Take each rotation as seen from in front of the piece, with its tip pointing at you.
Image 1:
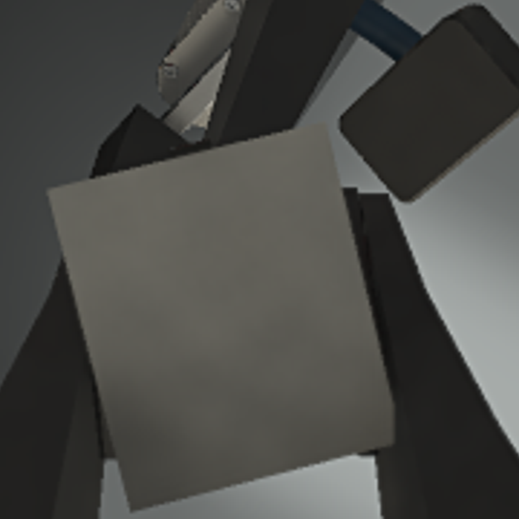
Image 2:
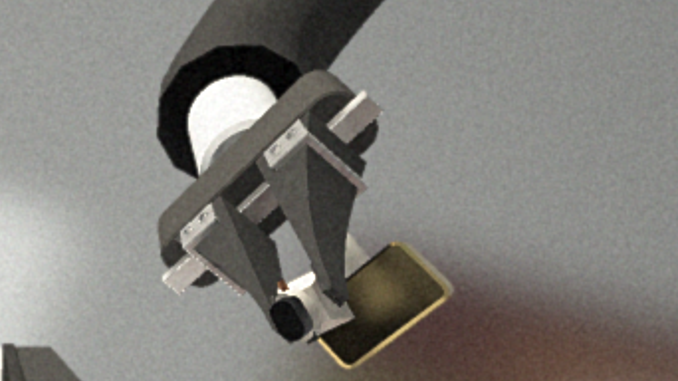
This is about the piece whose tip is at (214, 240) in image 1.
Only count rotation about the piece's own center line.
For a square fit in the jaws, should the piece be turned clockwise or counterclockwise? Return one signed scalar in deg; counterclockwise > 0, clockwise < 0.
13
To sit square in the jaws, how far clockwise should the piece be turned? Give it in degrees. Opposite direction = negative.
-13
